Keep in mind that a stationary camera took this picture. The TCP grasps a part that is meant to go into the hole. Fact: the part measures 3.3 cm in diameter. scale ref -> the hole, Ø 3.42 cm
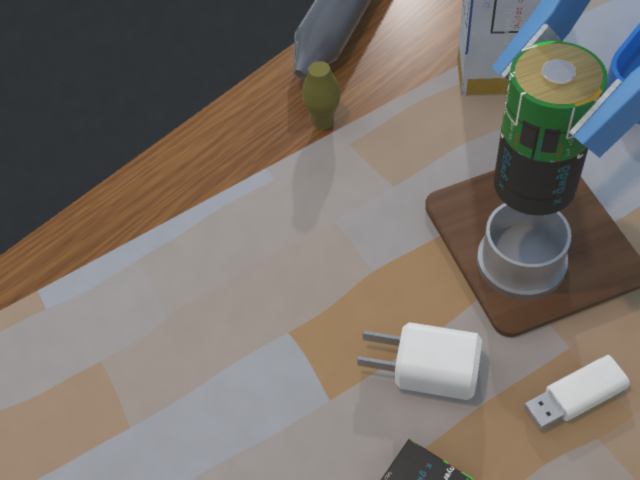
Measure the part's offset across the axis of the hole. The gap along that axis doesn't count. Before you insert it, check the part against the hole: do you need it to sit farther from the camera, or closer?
Farther
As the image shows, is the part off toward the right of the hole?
No
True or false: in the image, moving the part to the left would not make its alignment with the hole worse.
False
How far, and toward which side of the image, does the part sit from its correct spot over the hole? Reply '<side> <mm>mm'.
left 2.0mm
